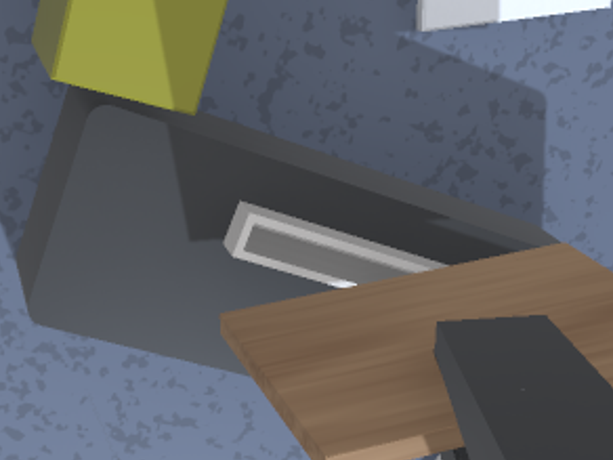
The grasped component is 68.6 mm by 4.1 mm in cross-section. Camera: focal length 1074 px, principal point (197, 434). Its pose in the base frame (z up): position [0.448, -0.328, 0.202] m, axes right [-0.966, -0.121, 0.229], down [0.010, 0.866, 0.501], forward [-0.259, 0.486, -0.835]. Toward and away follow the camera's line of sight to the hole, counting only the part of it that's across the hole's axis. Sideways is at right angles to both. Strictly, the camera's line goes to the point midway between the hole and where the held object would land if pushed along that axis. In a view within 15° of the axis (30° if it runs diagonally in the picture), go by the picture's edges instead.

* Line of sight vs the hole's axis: 33.6°
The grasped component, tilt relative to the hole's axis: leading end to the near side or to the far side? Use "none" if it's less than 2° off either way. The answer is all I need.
Near side
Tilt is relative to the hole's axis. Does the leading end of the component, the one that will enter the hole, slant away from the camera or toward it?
toward
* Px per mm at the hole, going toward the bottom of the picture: 5.5
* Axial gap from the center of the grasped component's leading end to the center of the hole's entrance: 2.4 mm
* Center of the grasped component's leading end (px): (397, 286)
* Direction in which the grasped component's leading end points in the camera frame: [-0.29, -0.51, 0.81]
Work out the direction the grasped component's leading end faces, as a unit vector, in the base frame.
[0.07, -0.01, -1.00]
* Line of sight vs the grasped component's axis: 36.3°
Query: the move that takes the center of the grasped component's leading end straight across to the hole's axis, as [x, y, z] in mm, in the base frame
[-4.7, 0.9, 0.0]
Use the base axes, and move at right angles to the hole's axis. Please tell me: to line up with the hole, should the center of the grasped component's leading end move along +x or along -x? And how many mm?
4.7 mm -x
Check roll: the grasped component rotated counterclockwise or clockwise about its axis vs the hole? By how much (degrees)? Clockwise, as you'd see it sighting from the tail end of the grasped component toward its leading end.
25.7° counterclockwise
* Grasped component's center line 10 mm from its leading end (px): (423, 308)
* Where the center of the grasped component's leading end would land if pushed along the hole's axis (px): (392, 281)
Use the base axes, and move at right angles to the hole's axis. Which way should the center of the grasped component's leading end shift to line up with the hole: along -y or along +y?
+y
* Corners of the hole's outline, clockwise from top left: (254, 223), (568, 318), (555, 342), (243, 250)
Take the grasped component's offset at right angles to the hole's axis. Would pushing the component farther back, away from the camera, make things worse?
No
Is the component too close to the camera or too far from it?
Too close
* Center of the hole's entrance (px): (415, 286)
